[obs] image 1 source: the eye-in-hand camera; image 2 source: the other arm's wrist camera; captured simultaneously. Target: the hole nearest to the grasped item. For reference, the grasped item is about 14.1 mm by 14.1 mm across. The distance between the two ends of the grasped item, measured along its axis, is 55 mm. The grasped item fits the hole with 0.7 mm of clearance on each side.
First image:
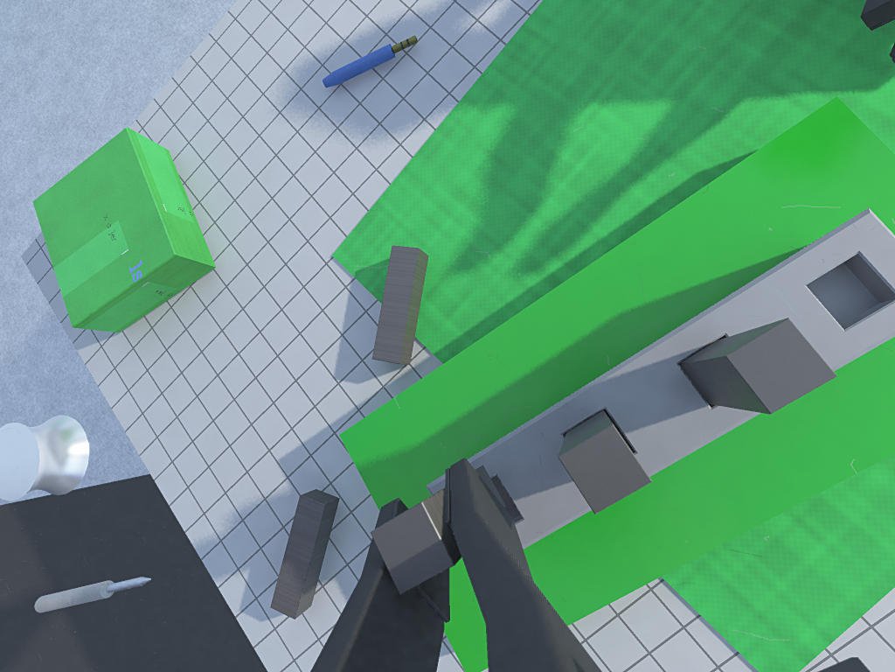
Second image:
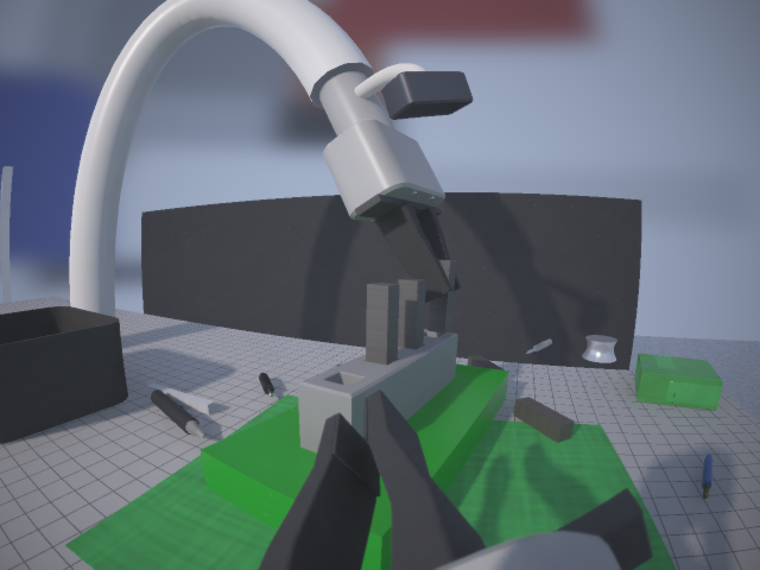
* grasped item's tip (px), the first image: (476, 495)
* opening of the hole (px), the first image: (489, 508)
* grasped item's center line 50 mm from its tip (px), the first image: (419, 541)
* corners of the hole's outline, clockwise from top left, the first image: (457, 499), (496, 475), (522, 518), (482, 542)
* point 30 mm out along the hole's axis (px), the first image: (467, 537)
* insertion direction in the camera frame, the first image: [0.28, 0.09, 0.96]
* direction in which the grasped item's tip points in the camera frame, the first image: [0.31, 0.11, 0.95]
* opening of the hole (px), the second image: (431, 334)
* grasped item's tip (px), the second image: (439, 330)
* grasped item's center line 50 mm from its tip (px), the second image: (444, 267)
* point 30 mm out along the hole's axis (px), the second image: (433, 296)
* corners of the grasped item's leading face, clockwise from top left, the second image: (427, 330), (434, 327), (450, 330), (444, 333)
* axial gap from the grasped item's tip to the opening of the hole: 4 mm
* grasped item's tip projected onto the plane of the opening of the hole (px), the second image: (439, 335)
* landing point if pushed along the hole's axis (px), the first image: (478, 492)
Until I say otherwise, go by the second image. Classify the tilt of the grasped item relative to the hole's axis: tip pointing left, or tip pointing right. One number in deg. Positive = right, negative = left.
-2.1
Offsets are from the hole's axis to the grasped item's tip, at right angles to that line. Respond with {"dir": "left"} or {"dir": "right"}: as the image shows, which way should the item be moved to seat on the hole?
{"dir": "left"}
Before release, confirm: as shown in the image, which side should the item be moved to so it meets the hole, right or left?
Left
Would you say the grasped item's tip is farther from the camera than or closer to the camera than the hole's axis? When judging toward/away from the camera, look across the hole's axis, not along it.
closer
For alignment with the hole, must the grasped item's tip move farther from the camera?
yes
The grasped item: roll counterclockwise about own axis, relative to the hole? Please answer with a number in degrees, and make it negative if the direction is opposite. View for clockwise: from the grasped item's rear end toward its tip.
-1.4
